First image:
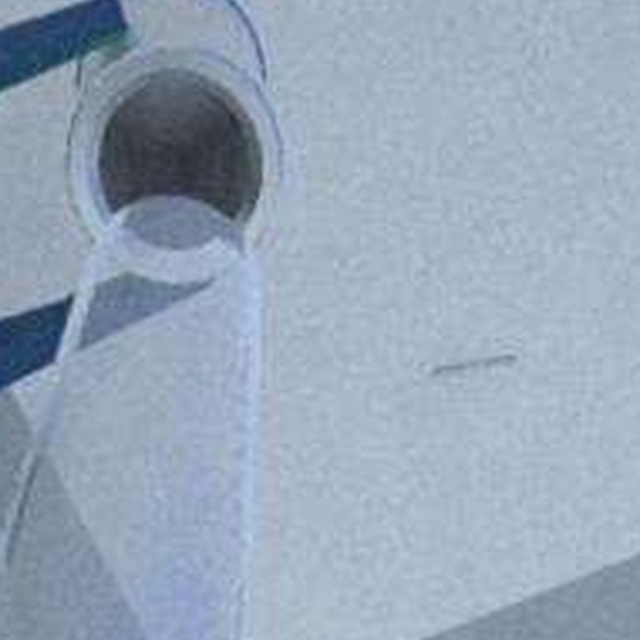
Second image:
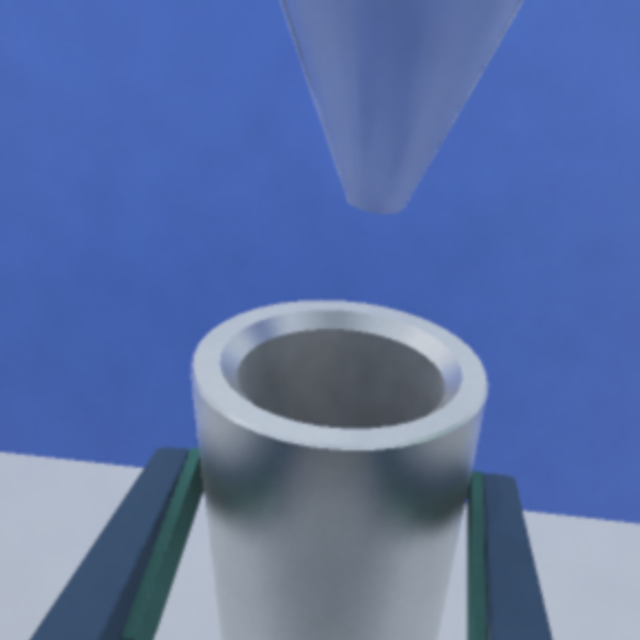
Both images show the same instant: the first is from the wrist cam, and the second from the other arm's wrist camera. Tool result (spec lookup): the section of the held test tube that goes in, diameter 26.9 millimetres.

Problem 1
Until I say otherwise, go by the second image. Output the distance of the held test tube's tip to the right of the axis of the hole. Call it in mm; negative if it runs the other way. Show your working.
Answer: Tip at [376, 200], hole at [343, 362]
Gap along the axis ≈ 20.5 mm
Pushed straight in, it lands at [365, 363]
Its miss has a component of 21.3 px right
Scale that way ≈ 7.63 px/mm
Offset = 21.3 / 7.63 = 2.8 mm
=> 2.8
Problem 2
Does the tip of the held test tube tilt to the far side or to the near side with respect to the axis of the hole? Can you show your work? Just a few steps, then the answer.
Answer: If it were straight, the held test tube would be seen about 74° from end-on
It's seen about 67° from end-on
Its rear end leans 74 - 67 = 7° to the near side, so its tip points to the far side
=> Far side
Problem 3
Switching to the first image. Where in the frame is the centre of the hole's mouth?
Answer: [175, 172]
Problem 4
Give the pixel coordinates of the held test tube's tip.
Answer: [184, 226]
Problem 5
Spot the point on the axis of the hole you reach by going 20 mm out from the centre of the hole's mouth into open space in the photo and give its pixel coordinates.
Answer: [176, 208]
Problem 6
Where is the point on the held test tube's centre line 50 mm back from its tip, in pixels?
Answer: [158, 375]
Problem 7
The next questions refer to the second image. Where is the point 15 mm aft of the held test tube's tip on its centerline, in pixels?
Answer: [390, 44]
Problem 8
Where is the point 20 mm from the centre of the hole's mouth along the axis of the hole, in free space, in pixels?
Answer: [351, 202]
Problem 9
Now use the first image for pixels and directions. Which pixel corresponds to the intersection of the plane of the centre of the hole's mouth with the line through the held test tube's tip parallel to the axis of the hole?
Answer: [182, 188]
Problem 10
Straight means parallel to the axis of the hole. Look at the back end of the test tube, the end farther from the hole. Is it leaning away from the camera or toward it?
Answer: Away
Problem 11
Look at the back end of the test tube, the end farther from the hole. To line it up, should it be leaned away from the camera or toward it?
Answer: Toward it
